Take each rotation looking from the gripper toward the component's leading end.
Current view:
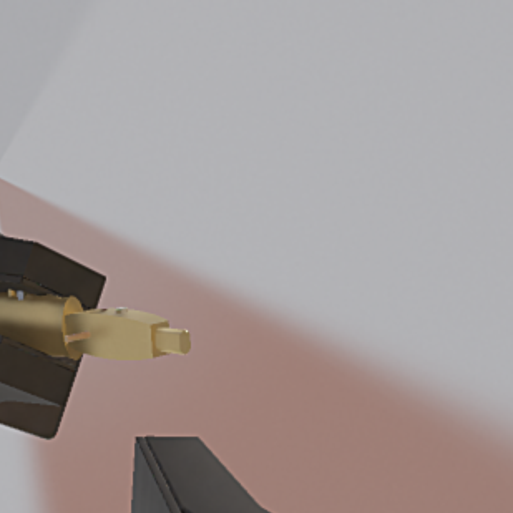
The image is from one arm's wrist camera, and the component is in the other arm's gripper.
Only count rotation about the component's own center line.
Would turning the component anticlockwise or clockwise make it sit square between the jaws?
anticlockwise
